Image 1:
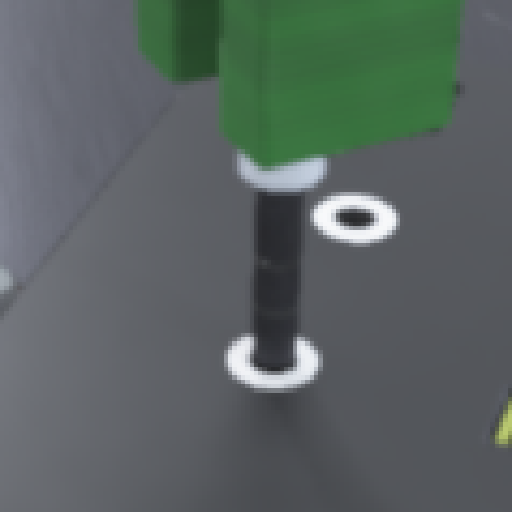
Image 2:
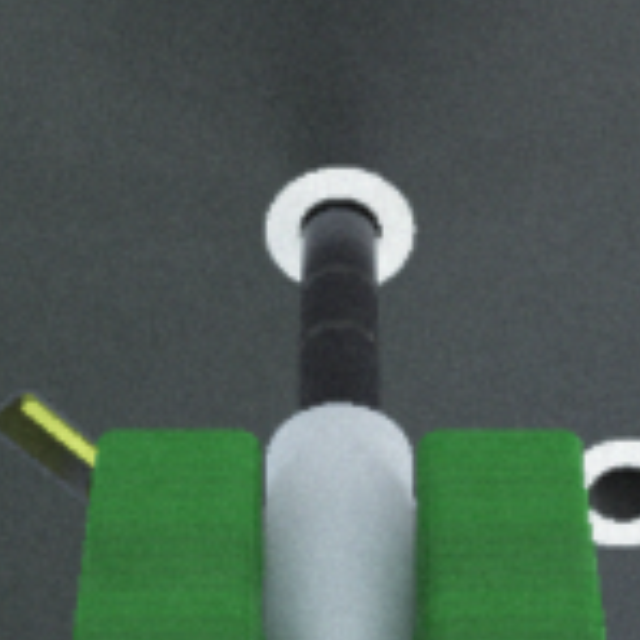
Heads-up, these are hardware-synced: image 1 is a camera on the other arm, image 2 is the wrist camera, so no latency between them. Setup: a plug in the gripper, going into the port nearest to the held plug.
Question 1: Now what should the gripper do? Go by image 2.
It's lined up and straight, so slide it straight in.
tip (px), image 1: (273, 357)
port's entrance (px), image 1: (273, 360)
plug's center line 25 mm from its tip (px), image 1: (279, 201)
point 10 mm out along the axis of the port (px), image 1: (275, 300)
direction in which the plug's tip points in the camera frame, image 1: [-0.07, 0.74, 0.67]
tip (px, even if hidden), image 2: (339, 234)
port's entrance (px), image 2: (339, 231)
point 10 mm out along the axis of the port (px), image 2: (339, 300)
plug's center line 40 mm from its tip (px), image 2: (339, 551)
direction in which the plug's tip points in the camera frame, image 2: [0.00, -0.61, 0.79]
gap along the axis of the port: 1 mm
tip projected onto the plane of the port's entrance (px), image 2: (339, 231)
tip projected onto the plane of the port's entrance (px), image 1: (273, 360)
